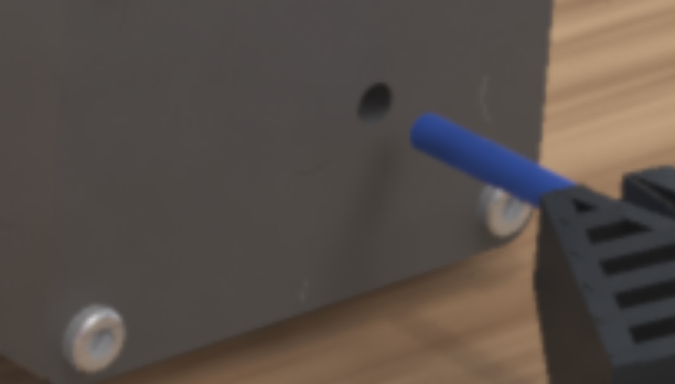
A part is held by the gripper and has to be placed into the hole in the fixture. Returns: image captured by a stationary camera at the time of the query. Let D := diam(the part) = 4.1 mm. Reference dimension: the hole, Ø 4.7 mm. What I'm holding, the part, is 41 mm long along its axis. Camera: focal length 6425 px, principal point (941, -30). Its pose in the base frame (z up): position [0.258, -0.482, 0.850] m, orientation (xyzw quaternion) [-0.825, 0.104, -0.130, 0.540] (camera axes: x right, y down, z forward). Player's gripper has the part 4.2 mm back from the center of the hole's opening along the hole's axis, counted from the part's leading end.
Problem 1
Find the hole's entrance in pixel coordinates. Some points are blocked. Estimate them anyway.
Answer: (375, 104)
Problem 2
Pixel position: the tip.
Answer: (423, 131)
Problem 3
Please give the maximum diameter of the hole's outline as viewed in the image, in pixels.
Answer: 46
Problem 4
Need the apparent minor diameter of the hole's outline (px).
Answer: 30
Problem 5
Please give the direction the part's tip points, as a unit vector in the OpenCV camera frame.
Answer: [-0.69, -0.29, 0.67]
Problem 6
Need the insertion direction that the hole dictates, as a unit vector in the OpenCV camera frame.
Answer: [-0.72, -0.33, 0.61]
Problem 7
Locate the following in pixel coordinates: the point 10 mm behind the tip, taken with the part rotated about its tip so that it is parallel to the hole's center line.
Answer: (489, 165)
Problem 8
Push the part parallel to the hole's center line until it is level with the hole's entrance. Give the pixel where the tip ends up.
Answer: (396, 117)
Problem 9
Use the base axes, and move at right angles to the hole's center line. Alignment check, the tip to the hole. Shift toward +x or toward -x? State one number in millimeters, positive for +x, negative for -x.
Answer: -3
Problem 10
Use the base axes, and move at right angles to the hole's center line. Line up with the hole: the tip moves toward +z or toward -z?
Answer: +z
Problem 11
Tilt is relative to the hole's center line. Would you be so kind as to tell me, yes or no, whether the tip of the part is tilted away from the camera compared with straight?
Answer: Yes
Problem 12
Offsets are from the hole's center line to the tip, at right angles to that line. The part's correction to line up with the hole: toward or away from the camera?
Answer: Toward
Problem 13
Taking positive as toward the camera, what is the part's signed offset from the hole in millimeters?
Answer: -4 mm
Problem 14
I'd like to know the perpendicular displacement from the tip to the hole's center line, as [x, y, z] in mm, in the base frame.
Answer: [-2.8, -1.5, 2.3]
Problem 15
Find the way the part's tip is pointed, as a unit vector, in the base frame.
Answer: [-0.42, 0.90, -0.06]
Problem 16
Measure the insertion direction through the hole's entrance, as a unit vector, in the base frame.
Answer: [-0.47, 0.88, 0.00]
